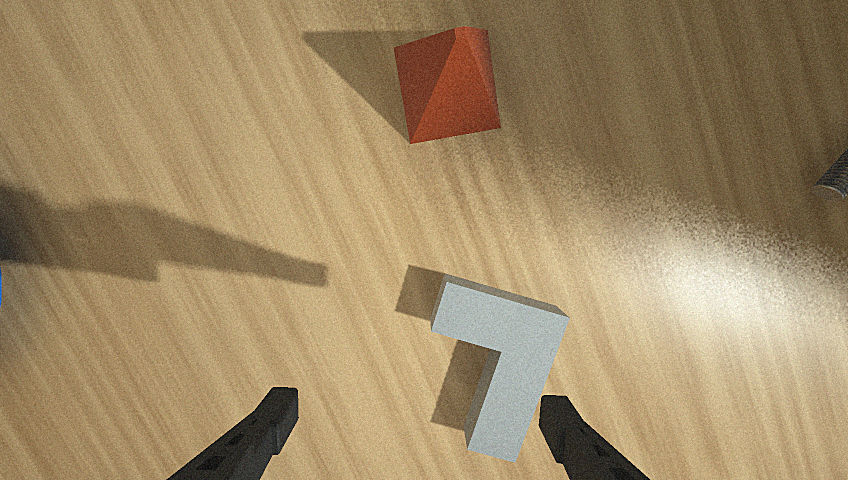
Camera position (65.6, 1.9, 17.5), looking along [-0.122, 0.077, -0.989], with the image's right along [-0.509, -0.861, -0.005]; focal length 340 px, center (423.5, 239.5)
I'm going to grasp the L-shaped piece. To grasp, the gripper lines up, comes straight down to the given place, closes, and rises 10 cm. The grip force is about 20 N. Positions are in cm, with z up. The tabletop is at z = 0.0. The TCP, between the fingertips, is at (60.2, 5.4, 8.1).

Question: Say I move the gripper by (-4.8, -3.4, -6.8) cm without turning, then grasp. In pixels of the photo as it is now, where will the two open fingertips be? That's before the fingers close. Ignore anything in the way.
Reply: (455, 364) and (598, 368)

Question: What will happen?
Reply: It's held firmly, and lifts cleanly.
